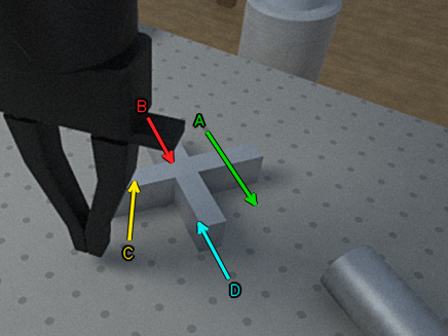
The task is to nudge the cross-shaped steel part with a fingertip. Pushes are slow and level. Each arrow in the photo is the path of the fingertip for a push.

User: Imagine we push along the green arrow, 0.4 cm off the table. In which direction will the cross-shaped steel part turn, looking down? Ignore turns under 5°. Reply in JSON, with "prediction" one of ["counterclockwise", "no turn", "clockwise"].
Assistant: {"prediction": "clockwise"}
